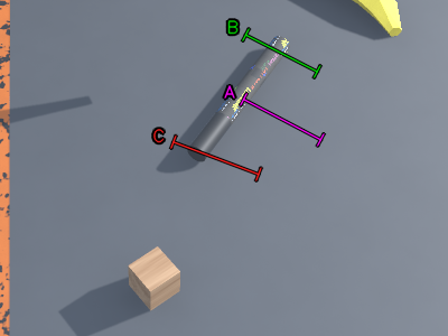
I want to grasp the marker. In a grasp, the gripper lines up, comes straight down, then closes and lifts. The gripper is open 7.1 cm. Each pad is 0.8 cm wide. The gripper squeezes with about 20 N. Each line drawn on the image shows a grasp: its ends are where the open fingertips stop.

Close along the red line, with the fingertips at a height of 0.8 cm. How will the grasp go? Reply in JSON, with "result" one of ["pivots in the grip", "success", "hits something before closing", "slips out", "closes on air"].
{"result": "success"}
